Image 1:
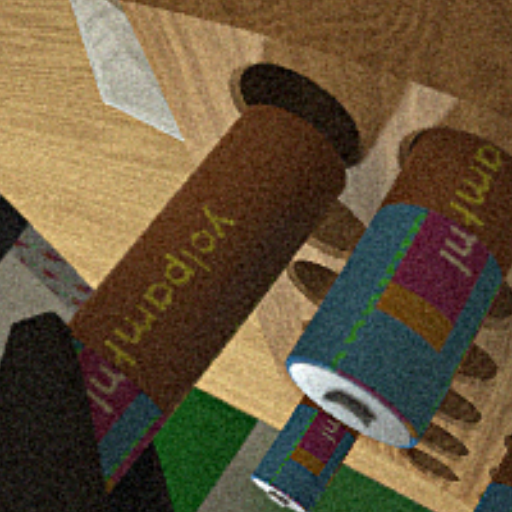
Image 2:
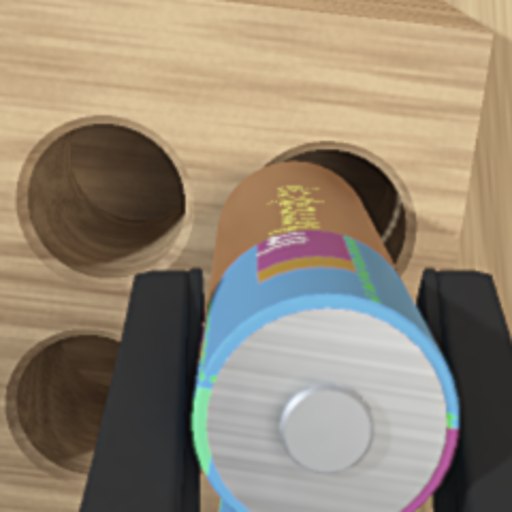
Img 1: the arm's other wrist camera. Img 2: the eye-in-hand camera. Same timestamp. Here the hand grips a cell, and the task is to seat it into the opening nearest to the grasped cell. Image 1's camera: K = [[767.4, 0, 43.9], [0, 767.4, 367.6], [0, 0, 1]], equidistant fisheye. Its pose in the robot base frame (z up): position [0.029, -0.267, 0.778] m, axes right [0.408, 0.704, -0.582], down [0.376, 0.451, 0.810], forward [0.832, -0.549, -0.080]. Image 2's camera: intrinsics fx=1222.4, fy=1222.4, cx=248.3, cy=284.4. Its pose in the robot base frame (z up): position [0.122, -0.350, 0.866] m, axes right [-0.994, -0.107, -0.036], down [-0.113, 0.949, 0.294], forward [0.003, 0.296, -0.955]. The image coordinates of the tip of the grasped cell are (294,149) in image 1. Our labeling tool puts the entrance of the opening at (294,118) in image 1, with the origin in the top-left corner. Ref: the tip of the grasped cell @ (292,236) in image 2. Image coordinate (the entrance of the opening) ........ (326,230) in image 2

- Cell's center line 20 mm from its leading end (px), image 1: (215,250)
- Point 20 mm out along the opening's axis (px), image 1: (222,225)
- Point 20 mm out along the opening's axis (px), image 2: (331,277)
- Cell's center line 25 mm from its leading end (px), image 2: (301,286)
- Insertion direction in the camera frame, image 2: [0.04, -0.29, 0.96]
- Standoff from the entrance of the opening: 2 mm
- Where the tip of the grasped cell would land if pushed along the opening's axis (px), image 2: (292,231)
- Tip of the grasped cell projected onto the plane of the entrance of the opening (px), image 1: (302,137)
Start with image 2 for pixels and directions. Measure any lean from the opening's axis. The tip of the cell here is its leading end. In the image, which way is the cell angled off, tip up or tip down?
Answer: Tip down
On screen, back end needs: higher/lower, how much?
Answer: Lower, 3°
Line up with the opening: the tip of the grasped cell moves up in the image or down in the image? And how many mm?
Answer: 0 mm
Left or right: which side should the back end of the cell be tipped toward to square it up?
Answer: Left
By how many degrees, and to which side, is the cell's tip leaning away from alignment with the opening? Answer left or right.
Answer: 2 degrees, left
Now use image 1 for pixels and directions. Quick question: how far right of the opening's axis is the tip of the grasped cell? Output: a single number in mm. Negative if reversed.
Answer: 2
